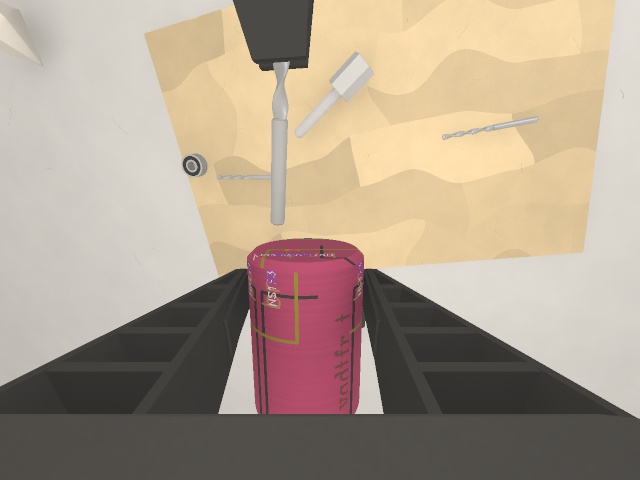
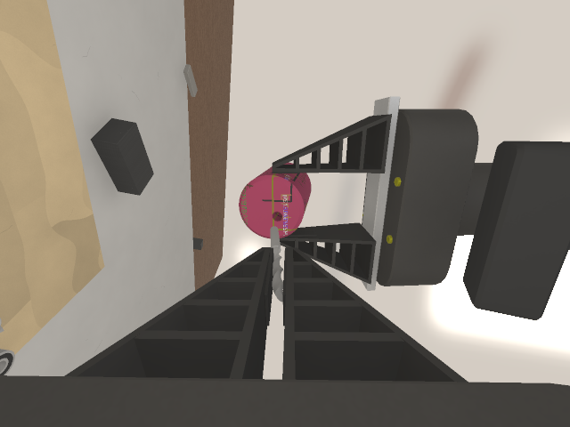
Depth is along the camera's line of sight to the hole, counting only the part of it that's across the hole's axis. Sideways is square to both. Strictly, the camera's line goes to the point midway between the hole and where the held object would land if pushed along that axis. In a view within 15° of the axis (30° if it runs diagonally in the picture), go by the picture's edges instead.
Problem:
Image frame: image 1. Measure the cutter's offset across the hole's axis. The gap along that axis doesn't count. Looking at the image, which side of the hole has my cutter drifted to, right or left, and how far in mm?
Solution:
Left, 4.4 mm

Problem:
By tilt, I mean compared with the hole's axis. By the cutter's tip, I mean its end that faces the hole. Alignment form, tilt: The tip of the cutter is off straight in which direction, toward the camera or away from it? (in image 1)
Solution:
The tip is off straight by 13.9° away from the camera.

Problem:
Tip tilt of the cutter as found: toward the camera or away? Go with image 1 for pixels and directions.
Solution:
As found, the tip is tilted 13.9° away from the camera.

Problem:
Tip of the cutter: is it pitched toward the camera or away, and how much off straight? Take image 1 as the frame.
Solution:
Away, 13.9°

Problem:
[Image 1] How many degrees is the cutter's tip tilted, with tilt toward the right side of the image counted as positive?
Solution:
-3.2°
